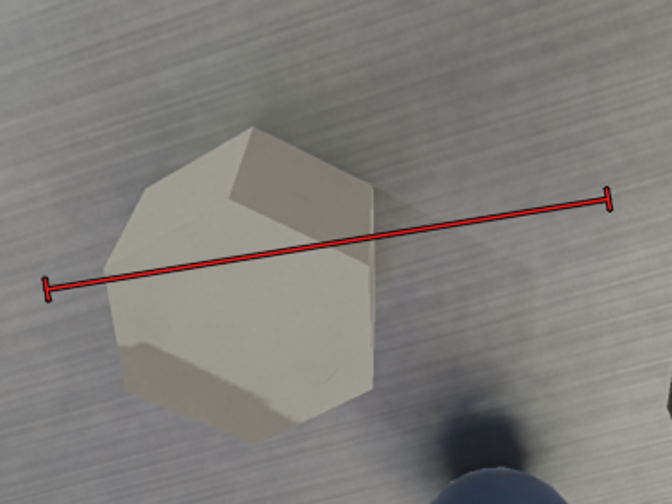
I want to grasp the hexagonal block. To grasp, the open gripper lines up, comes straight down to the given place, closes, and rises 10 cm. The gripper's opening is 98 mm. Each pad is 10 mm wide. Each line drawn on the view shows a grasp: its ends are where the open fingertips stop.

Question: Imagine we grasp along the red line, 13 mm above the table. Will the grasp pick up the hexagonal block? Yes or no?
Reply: Yes
